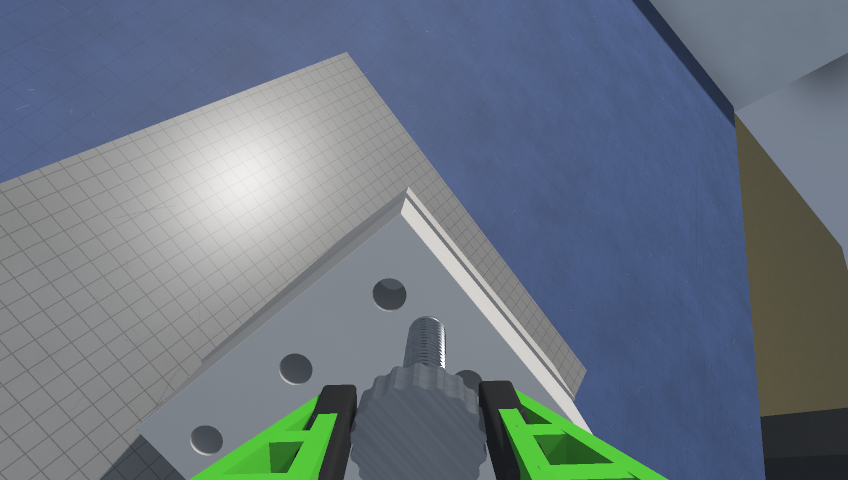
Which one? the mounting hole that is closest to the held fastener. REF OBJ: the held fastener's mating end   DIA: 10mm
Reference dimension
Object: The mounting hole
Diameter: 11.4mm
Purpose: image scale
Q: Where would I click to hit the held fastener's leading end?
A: [427, 332]
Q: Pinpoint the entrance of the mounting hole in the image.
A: [389, 294]
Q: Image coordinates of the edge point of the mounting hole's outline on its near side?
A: [390, 278]
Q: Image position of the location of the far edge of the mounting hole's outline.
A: [387, 311]
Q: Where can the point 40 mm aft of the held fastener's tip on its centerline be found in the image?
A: [419, 422]
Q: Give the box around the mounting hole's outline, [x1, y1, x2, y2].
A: [372, 278, 406, 311]
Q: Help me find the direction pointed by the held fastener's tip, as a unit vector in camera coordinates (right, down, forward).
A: [0.04, -0.24, 0.97]
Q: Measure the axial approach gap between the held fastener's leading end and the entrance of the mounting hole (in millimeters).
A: 34.4 mm
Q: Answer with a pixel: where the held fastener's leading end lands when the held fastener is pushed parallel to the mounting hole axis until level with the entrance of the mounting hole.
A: [425, 296]
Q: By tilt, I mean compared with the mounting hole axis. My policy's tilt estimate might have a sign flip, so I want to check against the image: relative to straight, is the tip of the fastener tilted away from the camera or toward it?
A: The tip is tilted toward the camera.
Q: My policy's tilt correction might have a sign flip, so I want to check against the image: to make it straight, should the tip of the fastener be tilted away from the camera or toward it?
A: The tip should be tilted away from the camera.
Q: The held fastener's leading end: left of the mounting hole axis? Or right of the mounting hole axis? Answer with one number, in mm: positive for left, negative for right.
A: -12.1
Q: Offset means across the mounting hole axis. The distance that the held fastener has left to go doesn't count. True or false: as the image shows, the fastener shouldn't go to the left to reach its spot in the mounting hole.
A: False
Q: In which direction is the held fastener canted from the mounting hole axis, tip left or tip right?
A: Right
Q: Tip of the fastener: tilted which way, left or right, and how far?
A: 2° to the right
